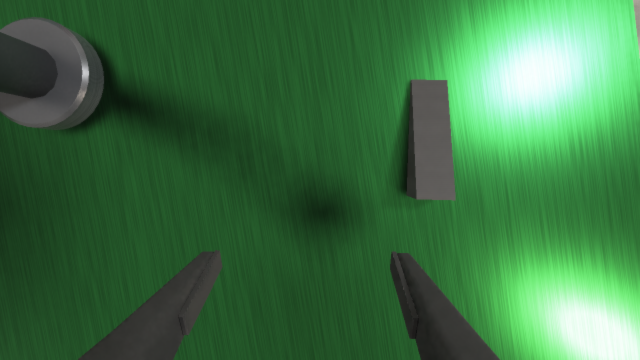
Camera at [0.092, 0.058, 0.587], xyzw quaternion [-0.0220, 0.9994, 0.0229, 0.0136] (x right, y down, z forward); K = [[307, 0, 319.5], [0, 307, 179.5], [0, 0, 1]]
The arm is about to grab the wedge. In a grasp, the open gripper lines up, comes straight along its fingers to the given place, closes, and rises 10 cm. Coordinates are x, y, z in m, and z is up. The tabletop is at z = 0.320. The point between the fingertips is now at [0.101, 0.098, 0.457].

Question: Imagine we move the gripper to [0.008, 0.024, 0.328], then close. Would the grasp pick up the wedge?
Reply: Yes

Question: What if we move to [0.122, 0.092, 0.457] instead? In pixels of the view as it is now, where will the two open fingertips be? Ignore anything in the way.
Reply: [174, 241] and [342, 242]

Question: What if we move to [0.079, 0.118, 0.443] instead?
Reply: [274, 293] and [427, 295]
